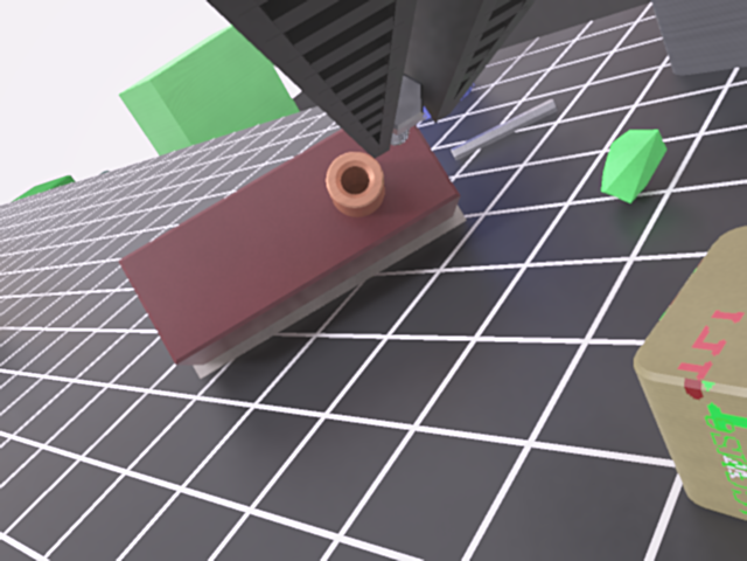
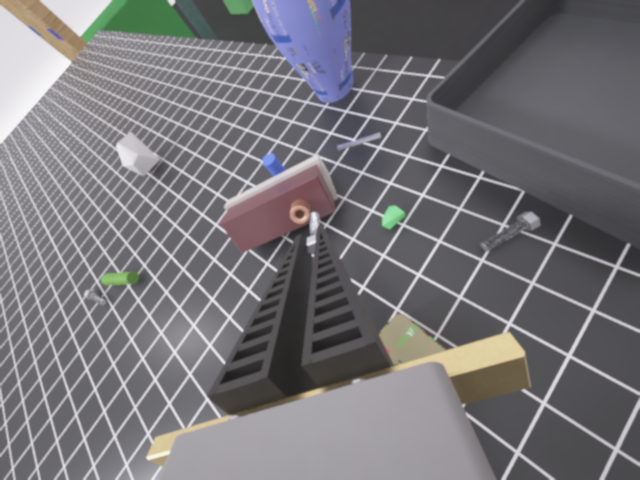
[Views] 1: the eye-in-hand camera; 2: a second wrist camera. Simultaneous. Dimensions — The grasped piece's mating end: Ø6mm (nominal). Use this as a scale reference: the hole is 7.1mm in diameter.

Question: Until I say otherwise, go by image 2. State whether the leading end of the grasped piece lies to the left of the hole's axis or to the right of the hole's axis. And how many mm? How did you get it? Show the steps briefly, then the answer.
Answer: Leading end at x=314, y=215, hole at x=299, y=215
Gap along the axis ≈ 13.4 mm
Pushed straight in, it lands at x=314, y=206
Its miss has a component of 14.3 px to the right
Scale that way ≈ 1.46 px/mm
Offset = 14.3 / 1.46 = 9.8 mm
So: 9.8 mm right

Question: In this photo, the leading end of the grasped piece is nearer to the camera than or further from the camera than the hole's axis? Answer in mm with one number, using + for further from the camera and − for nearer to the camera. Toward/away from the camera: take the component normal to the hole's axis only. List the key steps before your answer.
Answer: Image 2: leading end at x=314, y=215, hole at x=299, y=215
Image 1: leading end at x=395, y=132, hole at x=354, y=179
Let g be the gap along the axis, d the offset away from image 2's camera, and s the offset to the right in image 2
s ≈ 9.8 mm
In image 2 it looks -0.5 mm out along the axis: 0.46 g + 0.89 d - 0.05 s = -0.5
In image 1 it looks 7.8 mm out along the axis: 0.25 g - 0.94 d - 0.22 s = 7.8
Solving: g = 13.5 mm, d = -7.0 mm
So: -7.0

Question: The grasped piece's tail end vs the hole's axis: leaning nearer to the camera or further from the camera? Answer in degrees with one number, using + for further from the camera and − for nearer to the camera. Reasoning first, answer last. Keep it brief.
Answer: If it were straight, the grasped piece would be seen about 27° from end-on
It's seen about 34° from end-on
Its tail end leans 34 - 27 = 7° further from the camera, so its leading end points nearer to the camera
So: +7
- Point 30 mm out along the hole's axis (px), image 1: x=345, y=141
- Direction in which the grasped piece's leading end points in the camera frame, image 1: [0.02, -0.02, 1.00]
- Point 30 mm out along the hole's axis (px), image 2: x=297, y=238
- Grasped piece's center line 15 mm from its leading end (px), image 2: x=314, y=230
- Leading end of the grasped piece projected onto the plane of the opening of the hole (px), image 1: x=395, y=150

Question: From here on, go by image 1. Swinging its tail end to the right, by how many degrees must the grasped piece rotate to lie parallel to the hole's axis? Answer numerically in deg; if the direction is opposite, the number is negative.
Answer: 0

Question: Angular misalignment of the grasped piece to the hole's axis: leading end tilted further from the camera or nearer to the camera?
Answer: Further

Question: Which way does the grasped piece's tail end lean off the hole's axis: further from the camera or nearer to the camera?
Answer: Nearer
